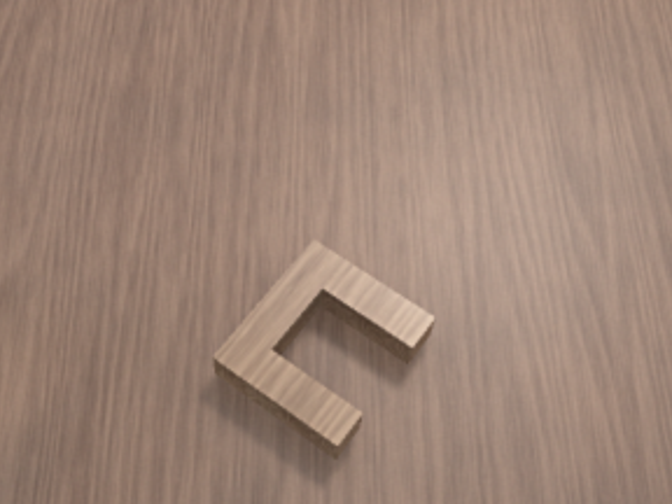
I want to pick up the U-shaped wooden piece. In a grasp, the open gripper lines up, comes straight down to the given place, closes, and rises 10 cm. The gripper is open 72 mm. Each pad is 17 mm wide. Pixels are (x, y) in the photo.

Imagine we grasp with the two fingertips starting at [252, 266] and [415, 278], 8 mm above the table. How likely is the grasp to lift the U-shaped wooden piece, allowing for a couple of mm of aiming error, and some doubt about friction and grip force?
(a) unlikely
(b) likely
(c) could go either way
a
